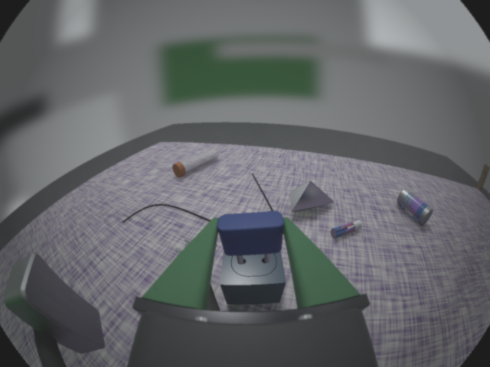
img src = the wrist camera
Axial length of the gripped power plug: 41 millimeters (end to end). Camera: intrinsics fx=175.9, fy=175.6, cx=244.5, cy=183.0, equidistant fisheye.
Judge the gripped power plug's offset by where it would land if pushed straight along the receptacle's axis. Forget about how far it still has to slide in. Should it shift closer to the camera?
No
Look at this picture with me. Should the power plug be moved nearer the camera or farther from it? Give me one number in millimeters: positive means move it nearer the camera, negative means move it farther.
-15.7 mm
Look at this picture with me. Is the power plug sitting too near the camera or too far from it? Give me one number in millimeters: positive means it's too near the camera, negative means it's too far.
+15.7 mm
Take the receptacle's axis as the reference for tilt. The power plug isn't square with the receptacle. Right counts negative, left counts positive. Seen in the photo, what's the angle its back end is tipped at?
2.7°
